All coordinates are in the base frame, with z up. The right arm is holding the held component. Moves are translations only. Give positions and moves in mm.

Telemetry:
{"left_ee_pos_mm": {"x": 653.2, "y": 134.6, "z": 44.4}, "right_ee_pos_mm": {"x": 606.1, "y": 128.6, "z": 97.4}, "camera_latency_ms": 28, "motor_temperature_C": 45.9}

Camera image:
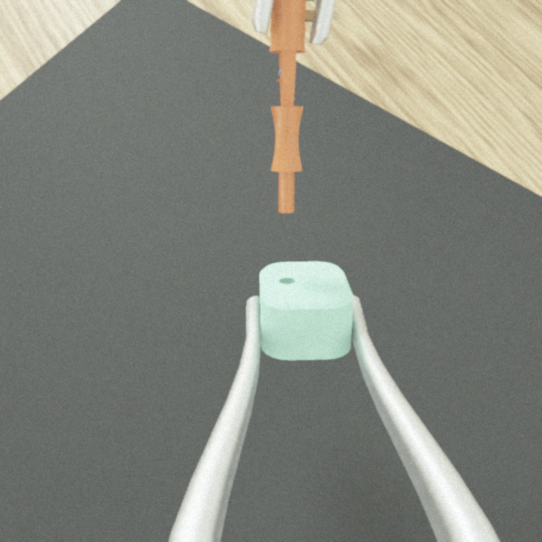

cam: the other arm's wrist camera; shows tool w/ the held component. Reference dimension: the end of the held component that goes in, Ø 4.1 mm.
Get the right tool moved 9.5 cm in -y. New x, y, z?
{"x": 606.1, "y": 33.6, "z": 97.4}
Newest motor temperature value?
45.9 C
